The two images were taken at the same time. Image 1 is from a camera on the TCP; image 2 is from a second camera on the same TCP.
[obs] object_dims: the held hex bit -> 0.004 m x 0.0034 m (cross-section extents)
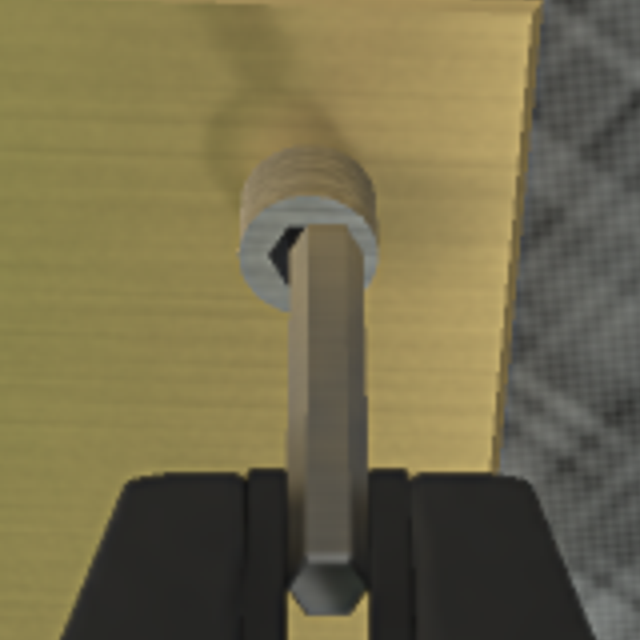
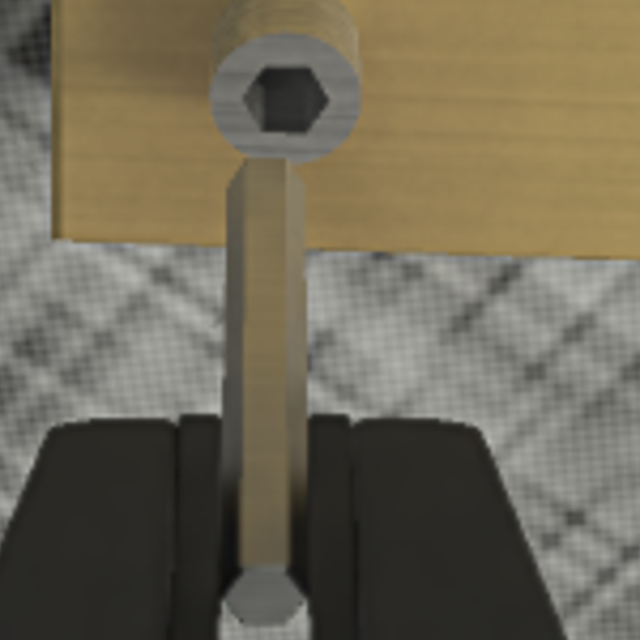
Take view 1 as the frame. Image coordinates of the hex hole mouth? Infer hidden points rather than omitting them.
[308, 256]

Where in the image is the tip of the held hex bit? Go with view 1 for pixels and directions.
[326, 249]

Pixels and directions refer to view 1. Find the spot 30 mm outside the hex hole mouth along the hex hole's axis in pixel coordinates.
[304, 589]

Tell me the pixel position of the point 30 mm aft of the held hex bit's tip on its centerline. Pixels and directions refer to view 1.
[328, 568]

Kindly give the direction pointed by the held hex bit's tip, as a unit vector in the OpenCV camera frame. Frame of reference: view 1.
[0.00, -0.54, 0.84]

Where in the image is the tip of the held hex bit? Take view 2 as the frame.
[266, 182]

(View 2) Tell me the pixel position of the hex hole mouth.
[285, 99]

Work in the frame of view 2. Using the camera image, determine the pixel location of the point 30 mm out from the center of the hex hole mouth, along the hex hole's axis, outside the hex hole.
[289, 446]

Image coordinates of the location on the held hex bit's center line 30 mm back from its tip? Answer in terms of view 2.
[264, 573]

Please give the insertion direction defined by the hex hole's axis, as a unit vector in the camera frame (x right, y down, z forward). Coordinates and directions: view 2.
[0.00, -0.58, 0.81]

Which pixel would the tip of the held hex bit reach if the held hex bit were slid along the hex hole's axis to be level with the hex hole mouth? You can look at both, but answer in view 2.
[266, 145]

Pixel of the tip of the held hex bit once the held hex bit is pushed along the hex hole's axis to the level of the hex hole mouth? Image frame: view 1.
[326, 214]

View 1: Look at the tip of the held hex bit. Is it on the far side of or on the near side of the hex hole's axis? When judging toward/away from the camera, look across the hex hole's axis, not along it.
near side

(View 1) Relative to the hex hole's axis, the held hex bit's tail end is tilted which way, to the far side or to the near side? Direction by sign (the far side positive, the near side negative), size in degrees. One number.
-3

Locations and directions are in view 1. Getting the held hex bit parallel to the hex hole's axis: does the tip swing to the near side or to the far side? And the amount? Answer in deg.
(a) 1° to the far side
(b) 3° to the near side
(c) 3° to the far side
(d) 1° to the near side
b

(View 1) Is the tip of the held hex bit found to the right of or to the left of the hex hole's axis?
right

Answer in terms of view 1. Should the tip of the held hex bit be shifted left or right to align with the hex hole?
left

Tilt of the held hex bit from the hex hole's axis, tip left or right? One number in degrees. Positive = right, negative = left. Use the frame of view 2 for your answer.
0

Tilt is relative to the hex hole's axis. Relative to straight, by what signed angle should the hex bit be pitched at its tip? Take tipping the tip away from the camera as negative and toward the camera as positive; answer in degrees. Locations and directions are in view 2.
-3°
